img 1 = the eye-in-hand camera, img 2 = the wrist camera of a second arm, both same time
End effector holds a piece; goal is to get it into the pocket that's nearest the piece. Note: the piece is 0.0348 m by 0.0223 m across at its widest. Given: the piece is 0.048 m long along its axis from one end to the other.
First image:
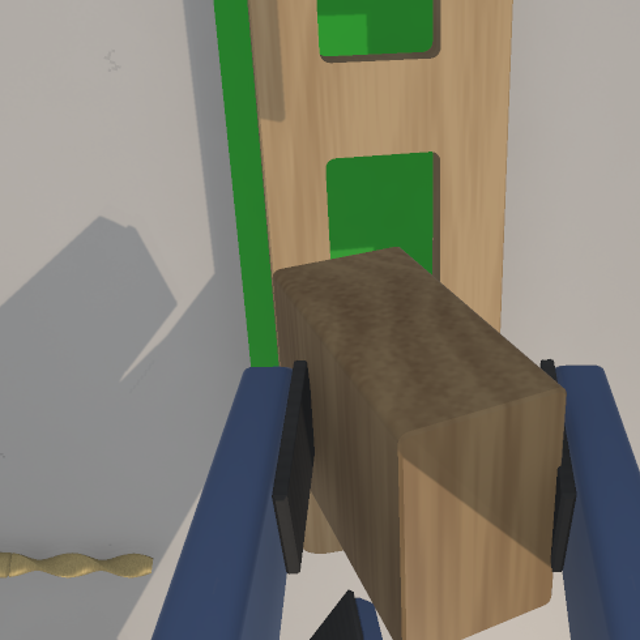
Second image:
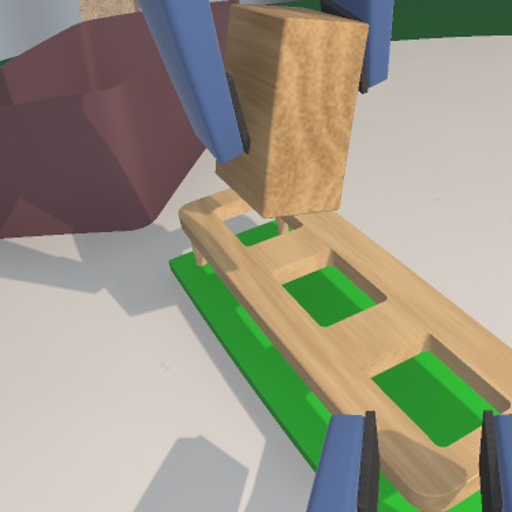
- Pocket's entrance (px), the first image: (385,236)
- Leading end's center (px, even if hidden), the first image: (343,350)
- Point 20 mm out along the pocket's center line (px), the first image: (404,276)
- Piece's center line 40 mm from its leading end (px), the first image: (452,489)
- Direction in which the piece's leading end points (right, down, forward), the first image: [-0.44, -0.36, 0.82]
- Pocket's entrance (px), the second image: (326,284)
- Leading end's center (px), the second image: (274,190)
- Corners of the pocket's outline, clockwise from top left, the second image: (269,272), (330,247), (390,298), (322,328)
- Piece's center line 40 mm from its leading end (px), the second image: (291,44)
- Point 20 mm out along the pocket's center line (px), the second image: (321,231)
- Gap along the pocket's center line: 40.1 mm
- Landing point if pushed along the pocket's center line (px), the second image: (290,306)
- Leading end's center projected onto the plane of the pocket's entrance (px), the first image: (317,256)

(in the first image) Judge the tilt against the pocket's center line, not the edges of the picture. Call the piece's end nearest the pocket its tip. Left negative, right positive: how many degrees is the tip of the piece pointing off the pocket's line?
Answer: -12.5°

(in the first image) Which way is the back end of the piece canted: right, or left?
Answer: It's canted right.
